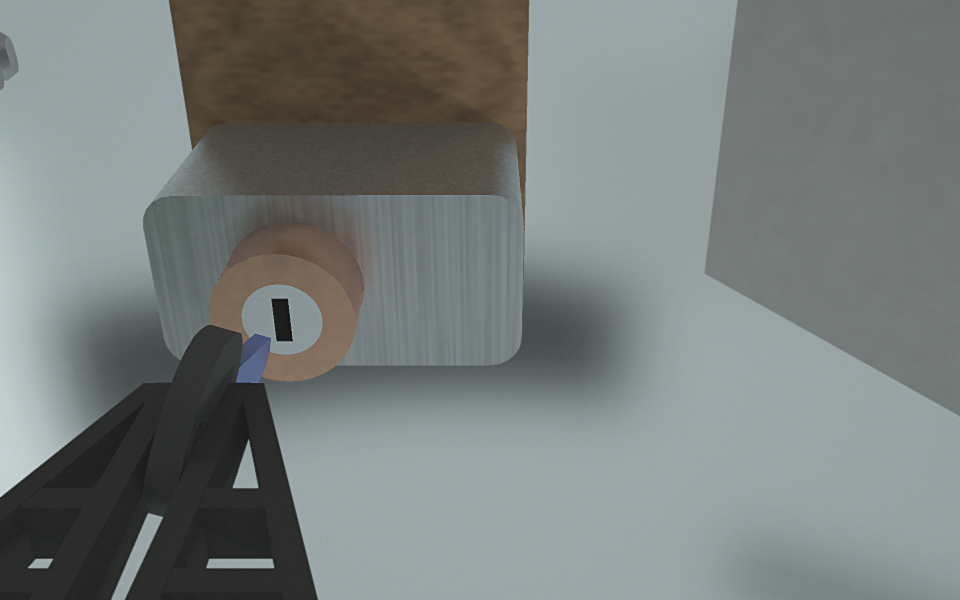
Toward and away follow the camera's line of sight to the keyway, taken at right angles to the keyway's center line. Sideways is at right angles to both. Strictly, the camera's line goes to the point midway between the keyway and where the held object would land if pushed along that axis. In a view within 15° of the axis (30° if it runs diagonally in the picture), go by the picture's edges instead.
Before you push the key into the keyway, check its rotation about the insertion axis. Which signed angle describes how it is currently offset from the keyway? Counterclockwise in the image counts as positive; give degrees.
-17°
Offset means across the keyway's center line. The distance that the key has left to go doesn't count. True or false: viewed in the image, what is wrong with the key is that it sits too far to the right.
False
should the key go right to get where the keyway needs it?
yes
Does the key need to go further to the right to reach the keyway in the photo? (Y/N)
Y
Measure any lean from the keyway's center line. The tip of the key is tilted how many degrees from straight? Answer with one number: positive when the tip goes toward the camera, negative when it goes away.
-21°
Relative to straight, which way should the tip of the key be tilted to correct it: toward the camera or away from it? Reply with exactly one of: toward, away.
toward
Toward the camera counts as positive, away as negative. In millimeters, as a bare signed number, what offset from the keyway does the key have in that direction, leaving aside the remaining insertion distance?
2.7
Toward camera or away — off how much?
2.7 mm toward the camera.
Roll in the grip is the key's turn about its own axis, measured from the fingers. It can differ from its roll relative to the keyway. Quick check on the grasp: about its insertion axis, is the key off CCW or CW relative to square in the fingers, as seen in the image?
CW
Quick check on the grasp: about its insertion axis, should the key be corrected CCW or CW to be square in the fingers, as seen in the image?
CCW
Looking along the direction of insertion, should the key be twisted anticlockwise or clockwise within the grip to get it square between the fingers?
anticlockwise
